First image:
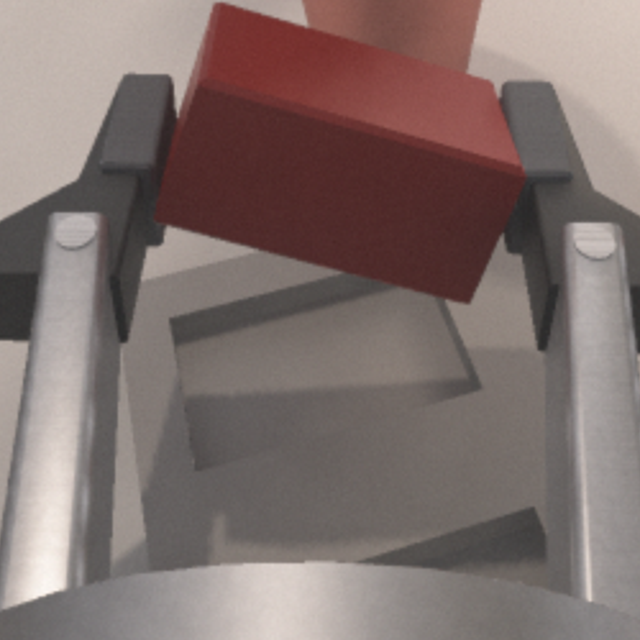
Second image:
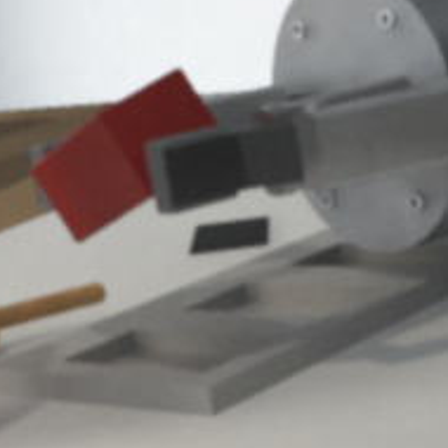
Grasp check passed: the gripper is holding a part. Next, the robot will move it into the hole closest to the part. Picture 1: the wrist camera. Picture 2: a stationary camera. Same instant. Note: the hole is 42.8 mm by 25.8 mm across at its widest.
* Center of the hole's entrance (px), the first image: (320, 352)
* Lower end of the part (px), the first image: (311, 212)
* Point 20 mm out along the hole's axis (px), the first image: (313, 267)
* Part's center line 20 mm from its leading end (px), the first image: (360, 83)
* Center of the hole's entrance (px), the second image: (167, 349)
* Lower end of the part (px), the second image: (152, 197)
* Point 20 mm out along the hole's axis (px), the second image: (154, 263)
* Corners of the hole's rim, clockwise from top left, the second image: (59, 360), (134, 329), (277, 338), (205, 372)
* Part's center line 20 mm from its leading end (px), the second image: (103, 120)
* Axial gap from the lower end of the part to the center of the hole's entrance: 34.4 mm
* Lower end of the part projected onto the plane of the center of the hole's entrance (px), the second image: (174, 346)
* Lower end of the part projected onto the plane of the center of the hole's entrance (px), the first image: (323, 366)
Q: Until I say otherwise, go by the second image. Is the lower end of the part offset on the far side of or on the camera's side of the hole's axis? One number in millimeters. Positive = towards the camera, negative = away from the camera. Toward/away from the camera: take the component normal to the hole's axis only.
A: -1.8
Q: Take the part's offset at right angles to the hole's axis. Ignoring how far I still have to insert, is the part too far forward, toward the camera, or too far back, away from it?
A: It's too far back.
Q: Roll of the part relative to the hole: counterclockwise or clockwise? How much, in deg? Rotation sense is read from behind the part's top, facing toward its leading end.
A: Clockwise, 16 degrees
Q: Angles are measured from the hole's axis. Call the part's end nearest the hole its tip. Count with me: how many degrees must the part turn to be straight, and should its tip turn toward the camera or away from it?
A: 10 degrees, away from the camera.
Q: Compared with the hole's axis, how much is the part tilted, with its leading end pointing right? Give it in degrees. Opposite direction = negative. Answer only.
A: +24
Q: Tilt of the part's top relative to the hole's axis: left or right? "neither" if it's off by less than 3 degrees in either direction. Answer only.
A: Left
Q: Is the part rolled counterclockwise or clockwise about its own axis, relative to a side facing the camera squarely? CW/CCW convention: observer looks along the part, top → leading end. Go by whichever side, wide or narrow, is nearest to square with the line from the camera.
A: Counterclockwise
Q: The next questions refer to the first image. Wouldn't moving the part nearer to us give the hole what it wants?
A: No
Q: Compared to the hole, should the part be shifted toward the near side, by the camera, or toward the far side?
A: Toward the far side, 2.4 mm.
